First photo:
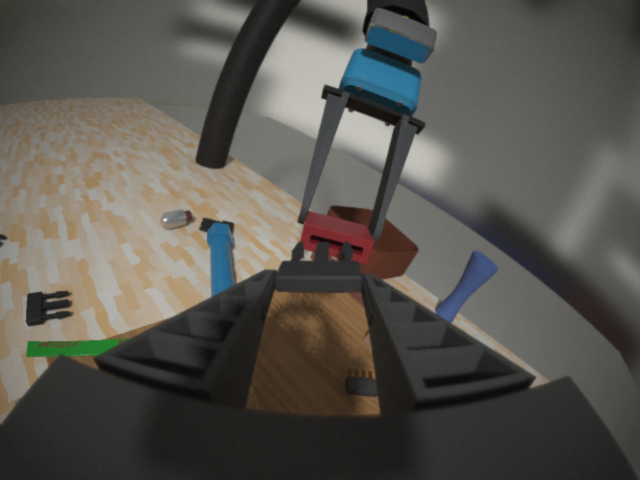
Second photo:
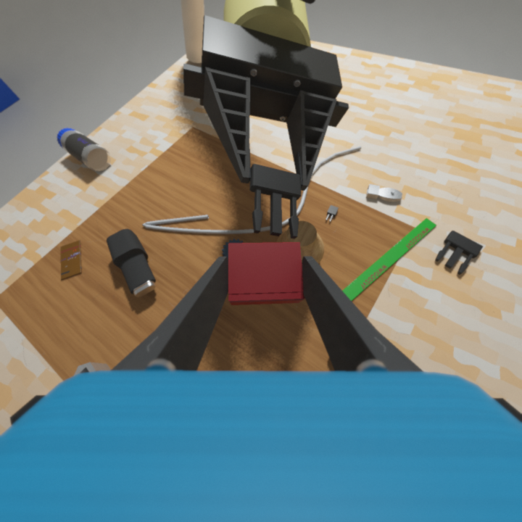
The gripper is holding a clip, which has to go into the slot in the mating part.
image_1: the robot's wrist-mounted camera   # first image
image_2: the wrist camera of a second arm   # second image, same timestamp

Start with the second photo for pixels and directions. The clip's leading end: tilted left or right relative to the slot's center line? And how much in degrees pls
3° left
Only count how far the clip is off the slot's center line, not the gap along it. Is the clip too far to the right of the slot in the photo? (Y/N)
Y
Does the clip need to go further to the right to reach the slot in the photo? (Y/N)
N
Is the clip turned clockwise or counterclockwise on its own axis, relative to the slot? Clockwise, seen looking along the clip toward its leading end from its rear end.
Counterclockwise
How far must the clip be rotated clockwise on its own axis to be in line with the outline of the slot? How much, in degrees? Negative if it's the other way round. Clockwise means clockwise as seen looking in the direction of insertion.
+16
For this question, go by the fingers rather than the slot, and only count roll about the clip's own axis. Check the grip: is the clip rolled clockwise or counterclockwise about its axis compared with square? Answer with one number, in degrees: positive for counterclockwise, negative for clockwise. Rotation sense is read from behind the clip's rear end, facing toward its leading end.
+4
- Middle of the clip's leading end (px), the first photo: (323, 245)
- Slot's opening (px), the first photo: (336, 245)
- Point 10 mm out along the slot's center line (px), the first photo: (337, 251)
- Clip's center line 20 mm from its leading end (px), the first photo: (321, 259)
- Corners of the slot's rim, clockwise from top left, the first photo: (310, 234), (364, 247), (361, 255), (308, 242)
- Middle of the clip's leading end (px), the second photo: (276, 234)
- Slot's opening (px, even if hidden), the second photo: (263, 246)
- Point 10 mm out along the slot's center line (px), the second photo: (263, 232)
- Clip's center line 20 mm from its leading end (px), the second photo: (275, 207)
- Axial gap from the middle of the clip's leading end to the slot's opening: 0.8 cm
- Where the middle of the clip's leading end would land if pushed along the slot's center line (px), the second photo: (276, 246)
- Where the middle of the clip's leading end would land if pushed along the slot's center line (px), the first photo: (323, 240)
